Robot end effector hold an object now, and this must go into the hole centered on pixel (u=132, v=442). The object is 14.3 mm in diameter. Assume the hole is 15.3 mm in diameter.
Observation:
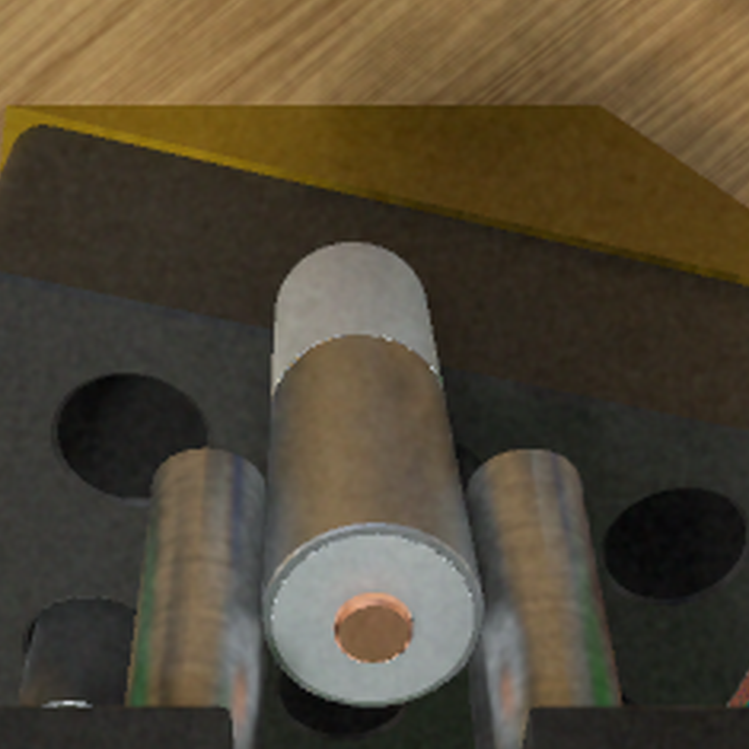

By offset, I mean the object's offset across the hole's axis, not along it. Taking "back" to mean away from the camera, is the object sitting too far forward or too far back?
too far forward

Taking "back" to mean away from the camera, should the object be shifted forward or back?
back

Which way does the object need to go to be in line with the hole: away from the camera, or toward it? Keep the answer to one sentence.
It needs to go away from the camera.

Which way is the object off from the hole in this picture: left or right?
right

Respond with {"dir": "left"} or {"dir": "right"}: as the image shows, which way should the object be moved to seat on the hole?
{"dir": "left"}

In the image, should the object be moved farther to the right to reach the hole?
No

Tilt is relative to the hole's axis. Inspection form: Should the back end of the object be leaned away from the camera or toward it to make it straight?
The back end should be leaned 6° away from the camera.
